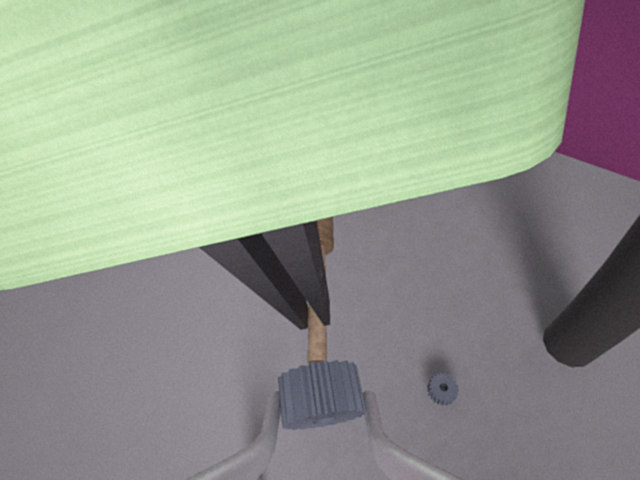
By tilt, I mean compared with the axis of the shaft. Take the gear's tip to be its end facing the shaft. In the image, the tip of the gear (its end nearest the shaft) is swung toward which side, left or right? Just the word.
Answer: left

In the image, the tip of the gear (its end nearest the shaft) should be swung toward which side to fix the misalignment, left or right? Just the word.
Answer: right

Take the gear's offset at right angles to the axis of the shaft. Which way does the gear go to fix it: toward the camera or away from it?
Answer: Away from the camera, 4 mm.
